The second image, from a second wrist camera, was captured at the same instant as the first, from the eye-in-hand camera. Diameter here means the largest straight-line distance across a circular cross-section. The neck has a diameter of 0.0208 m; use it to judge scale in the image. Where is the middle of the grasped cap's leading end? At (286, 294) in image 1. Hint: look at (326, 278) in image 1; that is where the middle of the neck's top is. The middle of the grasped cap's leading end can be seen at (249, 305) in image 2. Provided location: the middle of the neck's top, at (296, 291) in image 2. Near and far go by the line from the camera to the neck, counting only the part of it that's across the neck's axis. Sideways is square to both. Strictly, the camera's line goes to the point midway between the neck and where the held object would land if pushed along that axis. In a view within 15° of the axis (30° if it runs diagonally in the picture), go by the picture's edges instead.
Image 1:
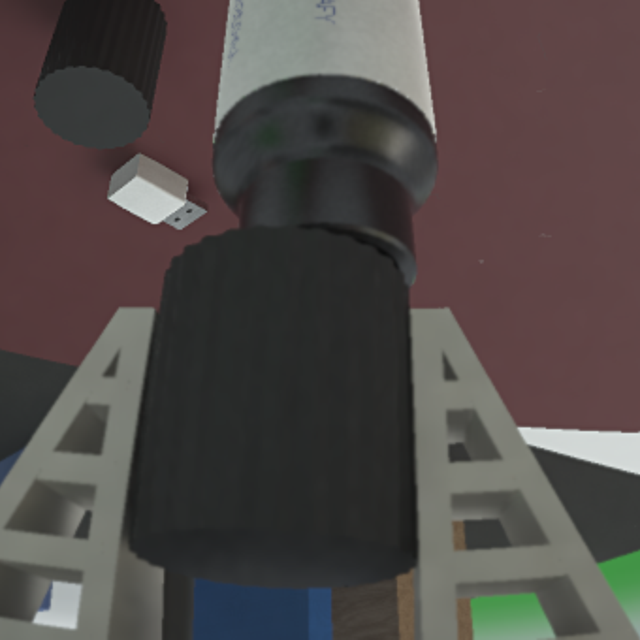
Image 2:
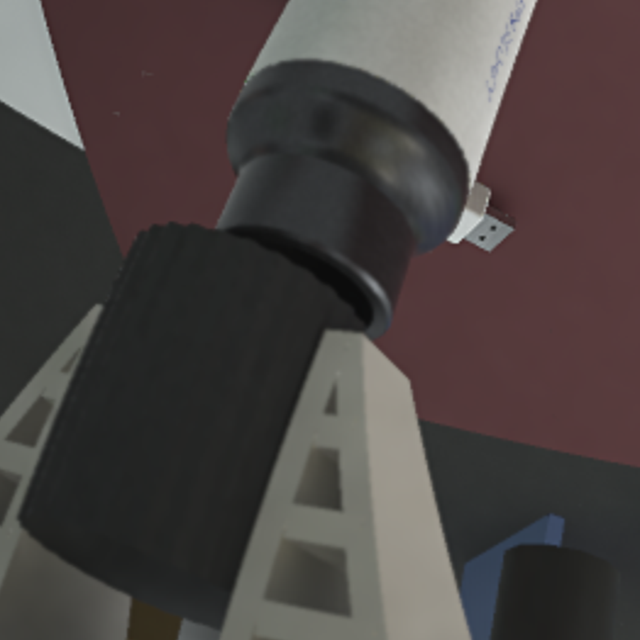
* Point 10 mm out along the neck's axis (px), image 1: (327, 355)
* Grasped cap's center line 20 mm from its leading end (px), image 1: (277, 463)
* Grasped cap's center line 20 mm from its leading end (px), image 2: (184, 482)
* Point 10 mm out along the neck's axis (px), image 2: (267, 375)
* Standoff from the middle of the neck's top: 2.7 mm
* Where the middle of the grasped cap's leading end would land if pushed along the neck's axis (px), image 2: (257, 283)
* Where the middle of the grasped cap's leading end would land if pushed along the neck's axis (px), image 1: (286, 274)
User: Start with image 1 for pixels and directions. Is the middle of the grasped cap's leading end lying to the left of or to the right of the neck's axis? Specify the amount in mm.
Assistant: 4.5 mm left
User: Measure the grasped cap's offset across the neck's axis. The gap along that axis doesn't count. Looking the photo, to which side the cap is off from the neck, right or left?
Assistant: Left
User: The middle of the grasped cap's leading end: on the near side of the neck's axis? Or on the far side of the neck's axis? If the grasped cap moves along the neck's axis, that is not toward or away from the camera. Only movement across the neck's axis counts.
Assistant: Near side
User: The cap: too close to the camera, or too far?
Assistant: Too close
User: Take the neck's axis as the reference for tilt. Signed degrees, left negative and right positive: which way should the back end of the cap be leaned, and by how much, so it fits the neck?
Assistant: +1.9°
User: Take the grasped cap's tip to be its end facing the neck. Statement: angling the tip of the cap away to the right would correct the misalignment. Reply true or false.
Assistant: false
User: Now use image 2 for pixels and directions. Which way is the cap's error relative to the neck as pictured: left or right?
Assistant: Left
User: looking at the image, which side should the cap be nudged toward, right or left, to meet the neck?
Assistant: right
